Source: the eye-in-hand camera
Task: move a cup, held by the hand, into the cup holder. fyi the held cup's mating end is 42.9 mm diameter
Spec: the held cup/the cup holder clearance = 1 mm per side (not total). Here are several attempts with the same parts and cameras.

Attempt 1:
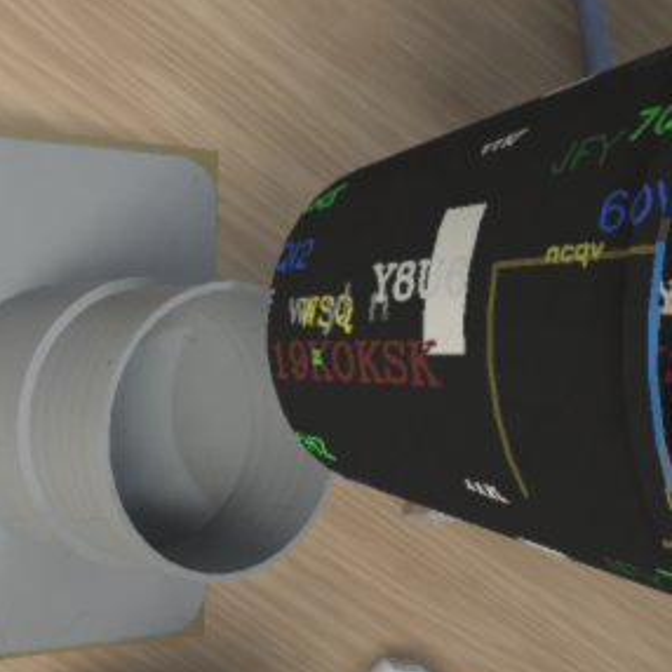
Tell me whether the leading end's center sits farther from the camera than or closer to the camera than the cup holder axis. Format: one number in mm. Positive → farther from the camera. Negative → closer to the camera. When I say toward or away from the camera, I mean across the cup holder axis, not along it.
2
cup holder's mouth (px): (229, 433)

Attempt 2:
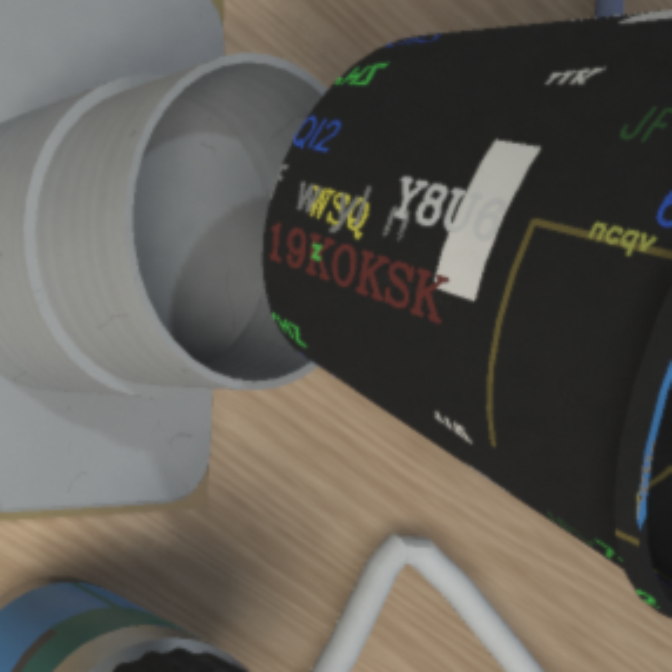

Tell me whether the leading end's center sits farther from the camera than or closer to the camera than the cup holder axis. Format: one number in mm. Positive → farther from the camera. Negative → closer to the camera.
5
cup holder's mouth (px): (259, 223)

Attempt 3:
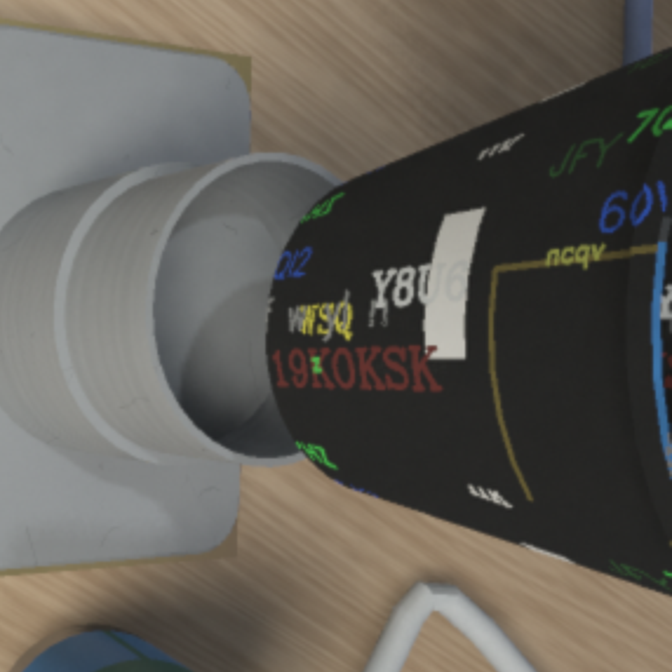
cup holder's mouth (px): (275, 311)

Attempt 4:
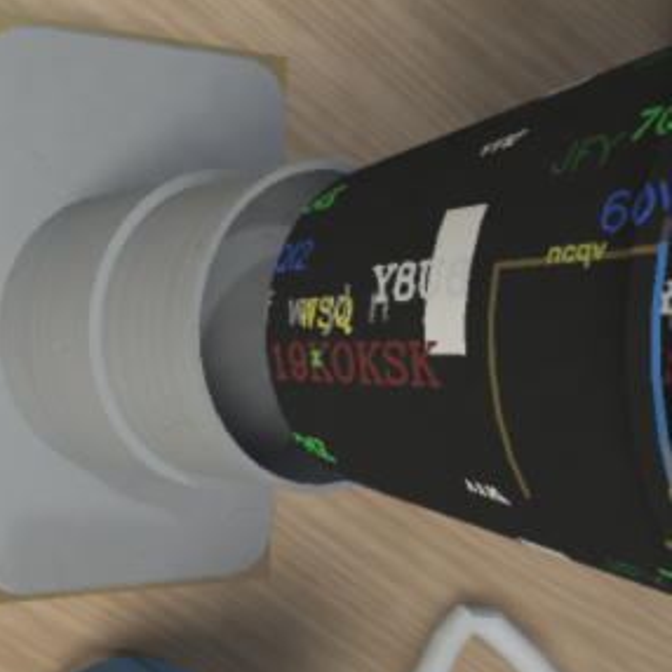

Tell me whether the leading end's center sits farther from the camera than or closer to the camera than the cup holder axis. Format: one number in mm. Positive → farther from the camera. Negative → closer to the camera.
0
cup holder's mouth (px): (326, 328)

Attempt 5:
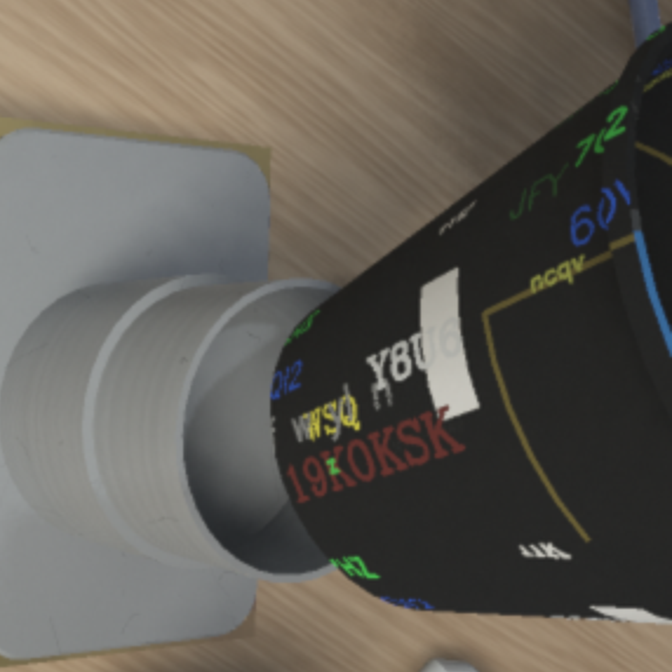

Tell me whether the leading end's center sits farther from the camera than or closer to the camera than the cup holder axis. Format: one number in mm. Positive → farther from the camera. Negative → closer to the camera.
-6
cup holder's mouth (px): (300, 431)

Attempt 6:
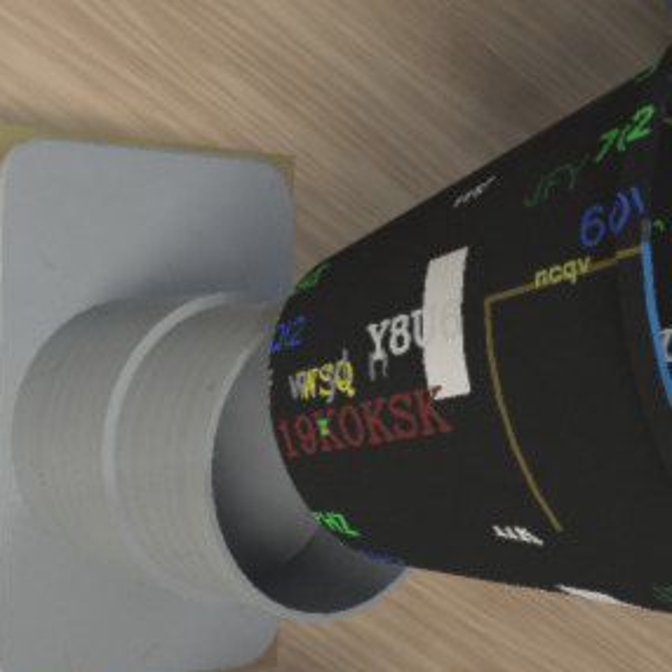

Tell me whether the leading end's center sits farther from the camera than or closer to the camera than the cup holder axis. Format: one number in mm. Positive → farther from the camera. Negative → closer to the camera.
-4
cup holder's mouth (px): (335, 461)

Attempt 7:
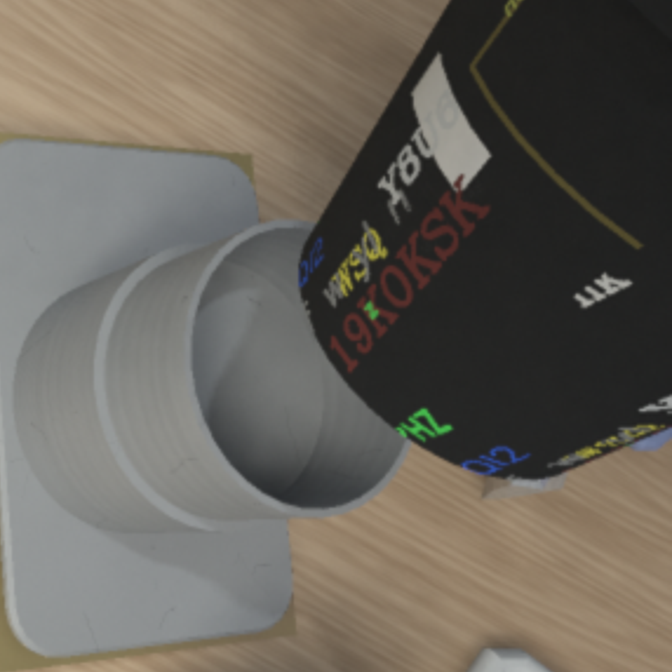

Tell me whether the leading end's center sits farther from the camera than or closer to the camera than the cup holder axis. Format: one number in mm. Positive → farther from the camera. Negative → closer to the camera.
-7
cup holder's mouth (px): (308, 366)

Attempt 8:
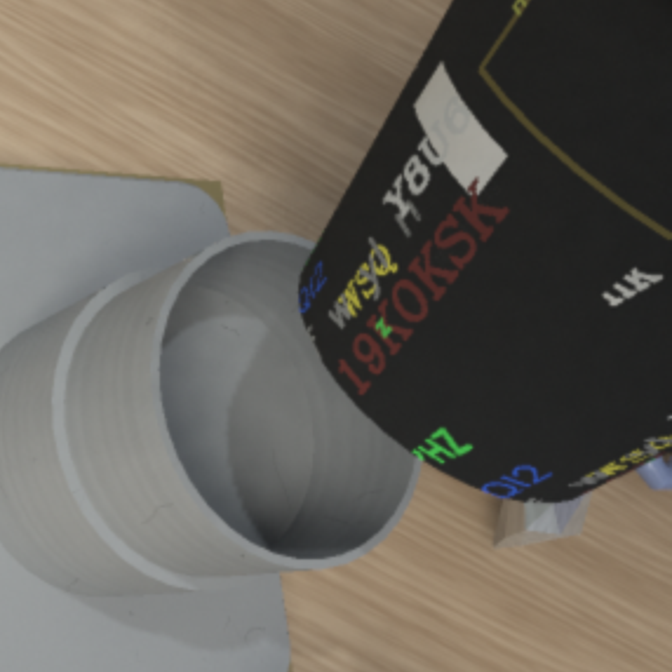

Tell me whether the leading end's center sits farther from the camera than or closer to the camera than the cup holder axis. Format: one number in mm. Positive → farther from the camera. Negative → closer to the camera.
8
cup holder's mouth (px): (295, 395)
